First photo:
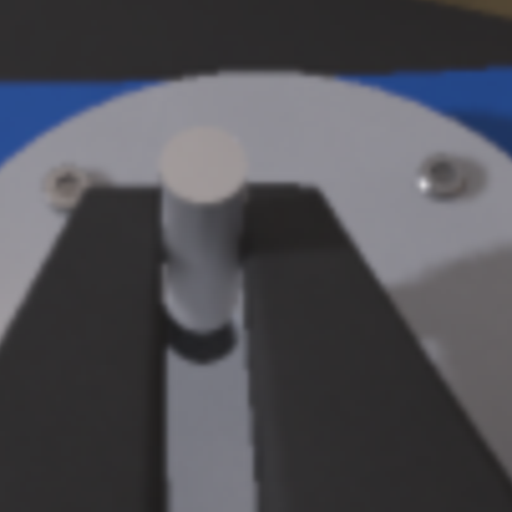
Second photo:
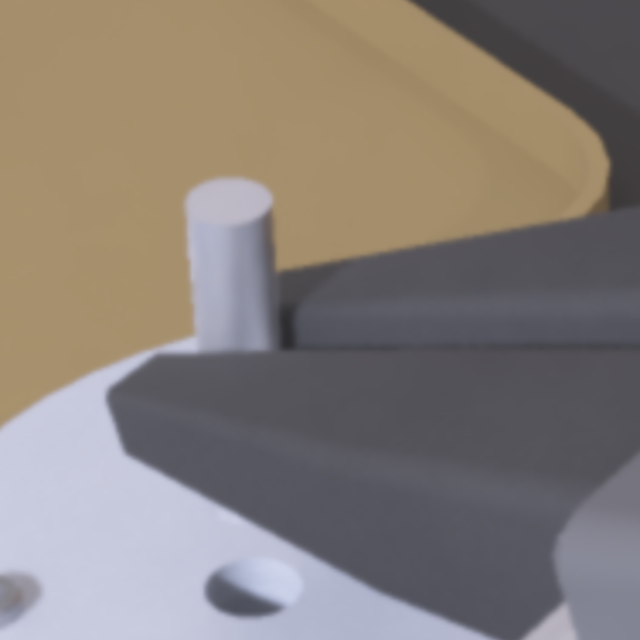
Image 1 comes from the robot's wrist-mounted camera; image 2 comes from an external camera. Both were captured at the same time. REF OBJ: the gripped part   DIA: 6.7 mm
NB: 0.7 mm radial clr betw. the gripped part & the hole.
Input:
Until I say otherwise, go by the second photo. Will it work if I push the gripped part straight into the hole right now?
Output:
Yes. It's lined up and straight, so push it straight in.
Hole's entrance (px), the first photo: [202, 328]
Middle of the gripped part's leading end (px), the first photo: [202, 300]
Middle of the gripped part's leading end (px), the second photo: [249, 500]
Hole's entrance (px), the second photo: [252, 587]
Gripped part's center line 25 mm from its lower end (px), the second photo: [232, 250]
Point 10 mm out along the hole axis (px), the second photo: [246, 493]
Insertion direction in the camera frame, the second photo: [-0.06, 0.80, 0.60]
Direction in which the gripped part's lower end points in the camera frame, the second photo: [-0.06, 0.80, 0.60]
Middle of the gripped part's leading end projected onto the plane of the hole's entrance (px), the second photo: [255, 588]
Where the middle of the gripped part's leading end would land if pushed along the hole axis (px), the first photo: [202, 331]
